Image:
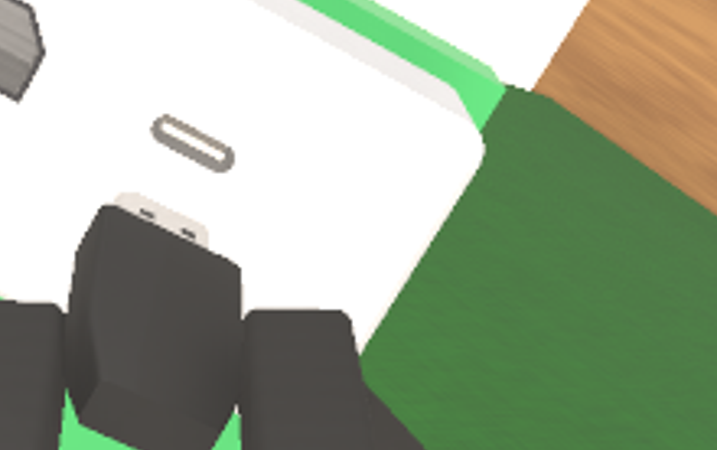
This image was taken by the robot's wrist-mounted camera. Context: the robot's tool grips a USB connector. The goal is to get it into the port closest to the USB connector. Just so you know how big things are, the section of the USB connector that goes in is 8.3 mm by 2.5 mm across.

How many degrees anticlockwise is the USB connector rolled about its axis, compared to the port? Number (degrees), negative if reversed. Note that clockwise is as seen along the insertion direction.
1

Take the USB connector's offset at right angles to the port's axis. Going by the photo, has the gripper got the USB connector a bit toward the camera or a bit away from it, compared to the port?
A bit toward the camera, 1.3 mm.

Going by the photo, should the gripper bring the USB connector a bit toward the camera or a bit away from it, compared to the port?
A bit away from the camera, 1.3 mm.

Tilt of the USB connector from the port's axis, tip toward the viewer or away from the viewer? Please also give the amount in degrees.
toward, 7 degrees

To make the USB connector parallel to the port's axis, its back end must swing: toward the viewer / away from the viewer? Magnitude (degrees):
toward, 7 degrees

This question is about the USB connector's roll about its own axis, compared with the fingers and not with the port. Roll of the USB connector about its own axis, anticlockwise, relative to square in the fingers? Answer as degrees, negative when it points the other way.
-26

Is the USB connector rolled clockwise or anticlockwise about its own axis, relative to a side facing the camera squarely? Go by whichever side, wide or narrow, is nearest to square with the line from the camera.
clockwise

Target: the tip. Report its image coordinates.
(161, 218)

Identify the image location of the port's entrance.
(193, 144)

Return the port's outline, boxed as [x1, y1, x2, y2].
[150, 115, 235, 172]

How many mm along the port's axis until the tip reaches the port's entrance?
25.4 mm

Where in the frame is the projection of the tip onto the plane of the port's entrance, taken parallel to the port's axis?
(168, 129)

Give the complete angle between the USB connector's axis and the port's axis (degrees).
7 degrees
